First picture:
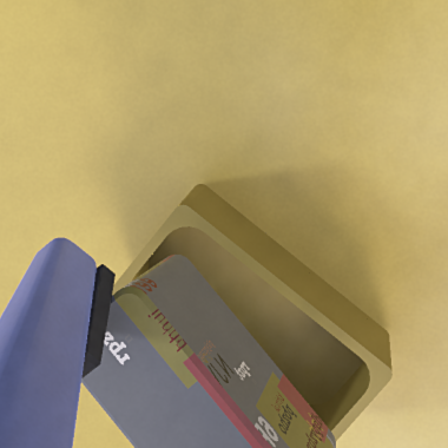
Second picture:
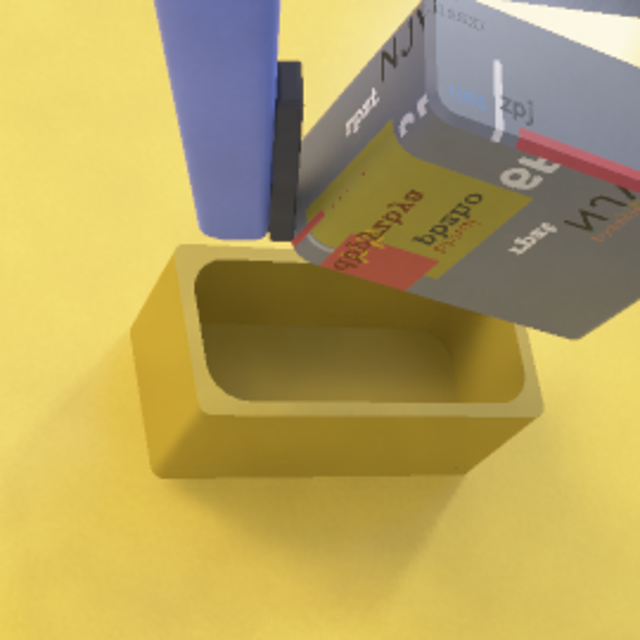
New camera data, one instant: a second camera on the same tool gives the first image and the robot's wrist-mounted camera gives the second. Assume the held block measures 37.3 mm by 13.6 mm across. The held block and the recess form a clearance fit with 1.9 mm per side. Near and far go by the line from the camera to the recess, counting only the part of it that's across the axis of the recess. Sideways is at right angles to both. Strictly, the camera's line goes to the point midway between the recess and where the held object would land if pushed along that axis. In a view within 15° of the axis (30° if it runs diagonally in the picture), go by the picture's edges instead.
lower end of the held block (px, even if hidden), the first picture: [226, 373]
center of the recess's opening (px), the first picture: [249, 334]
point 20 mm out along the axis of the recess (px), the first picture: [233, 383]
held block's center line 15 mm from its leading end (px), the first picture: [204, 406]
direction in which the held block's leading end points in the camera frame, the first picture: [0.13, -0.04, 0.99]
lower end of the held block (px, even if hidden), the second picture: [441, 248]
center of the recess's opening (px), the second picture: [365, 333]
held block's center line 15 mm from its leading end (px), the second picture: [533, 169]
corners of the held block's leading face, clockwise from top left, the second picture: [293, 148], [574, 242], [578, 340], [291, 255]
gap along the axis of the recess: 16.3 mm
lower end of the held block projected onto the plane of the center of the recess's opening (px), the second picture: [372, 325]
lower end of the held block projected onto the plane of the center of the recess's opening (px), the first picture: [240, 335]

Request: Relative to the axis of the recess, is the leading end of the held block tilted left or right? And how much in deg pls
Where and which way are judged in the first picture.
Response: 5° right

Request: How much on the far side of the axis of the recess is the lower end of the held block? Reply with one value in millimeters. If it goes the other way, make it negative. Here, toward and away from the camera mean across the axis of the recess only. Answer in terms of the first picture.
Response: 0.6

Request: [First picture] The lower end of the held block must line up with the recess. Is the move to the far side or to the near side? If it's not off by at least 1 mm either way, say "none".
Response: none

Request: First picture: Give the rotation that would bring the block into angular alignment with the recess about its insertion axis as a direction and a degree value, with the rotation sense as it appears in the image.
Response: anticlockwise 10 deg

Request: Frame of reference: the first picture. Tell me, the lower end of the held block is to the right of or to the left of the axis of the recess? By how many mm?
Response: 1.4 mm left

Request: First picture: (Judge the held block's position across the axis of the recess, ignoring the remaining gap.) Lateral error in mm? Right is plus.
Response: -1.4 mm

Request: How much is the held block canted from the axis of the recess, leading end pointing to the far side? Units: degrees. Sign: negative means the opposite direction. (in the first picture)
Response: 4
